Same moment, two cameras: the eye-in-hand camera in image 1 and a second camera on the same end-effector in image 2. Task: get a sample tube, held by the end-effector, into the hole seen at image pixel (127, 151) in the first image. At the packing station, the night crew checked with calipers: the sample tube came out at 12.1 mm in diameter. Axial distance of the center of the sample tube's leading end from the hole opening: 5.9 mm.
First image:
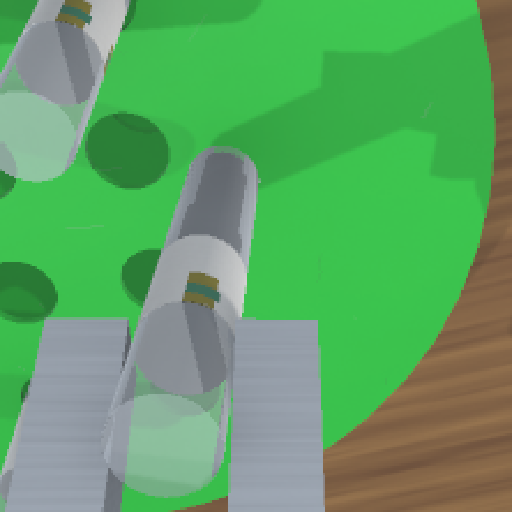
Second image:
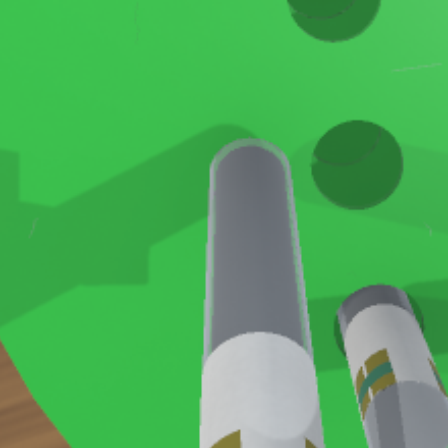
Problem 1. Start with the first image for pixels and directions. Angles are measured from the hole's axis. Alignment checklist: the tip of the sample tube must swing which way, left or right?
left
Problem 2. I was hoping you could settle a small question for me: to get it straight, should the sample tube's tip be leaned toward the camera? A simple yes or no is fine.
Yes
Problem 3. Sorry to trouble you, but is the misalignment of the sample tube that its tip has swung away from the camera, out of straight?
Yes
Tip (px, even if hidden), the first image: (223, 179)
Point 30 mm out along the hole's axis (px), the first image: (101, 247)
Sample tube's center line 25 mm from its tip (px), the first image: (211, 230)
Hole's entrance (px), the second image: (357, 165)
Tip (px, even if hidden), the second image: (250, 170)
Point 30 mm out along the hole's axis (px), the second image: (389, 242)
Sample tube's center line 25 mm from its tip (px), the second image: (254, 274)
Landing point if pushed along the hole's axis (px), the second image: (249, 158)
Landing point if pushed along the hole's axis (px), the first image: (225, 162)
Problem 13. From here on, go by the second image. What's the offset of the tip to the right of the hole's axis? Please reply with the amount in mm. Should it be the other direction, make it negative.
-16
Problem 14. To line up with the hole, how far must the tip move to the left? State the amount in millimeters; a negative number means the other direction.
-16
